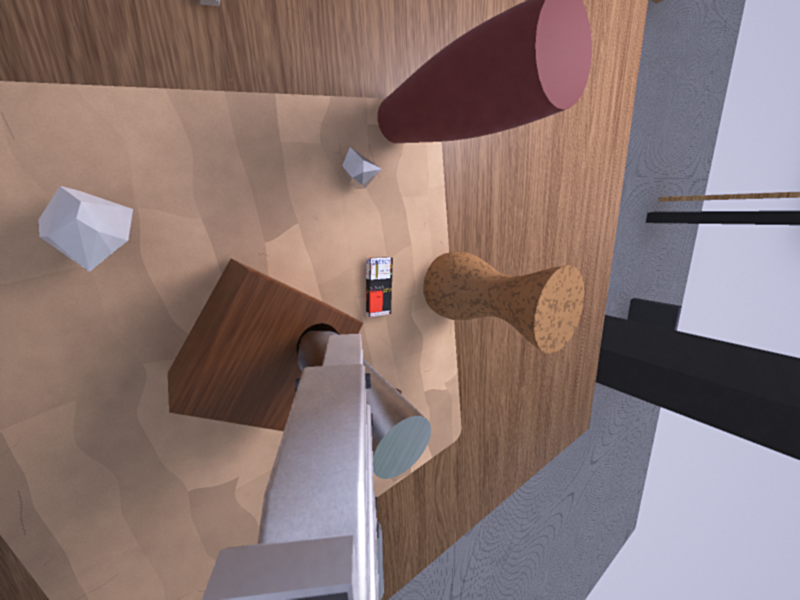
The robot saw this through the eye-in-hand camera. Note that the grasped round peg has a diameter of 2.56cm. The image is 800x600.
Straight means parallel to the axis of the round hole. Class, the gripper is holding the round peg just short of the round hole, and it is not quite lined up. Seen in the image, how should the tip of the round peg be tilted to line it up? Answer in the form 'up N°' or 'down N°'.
down 8°

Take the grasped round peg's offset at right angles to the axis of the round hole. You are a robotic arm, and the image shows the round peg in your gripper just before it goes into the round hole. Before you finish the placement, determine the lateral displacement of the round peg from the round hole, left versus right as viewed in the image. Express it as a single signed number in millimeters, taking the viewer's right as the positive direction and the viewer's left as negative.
-4.7 mm

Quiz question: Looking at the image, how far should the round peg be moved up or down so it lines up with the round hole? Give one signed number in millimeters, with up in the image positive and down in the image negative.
-3.7 mm
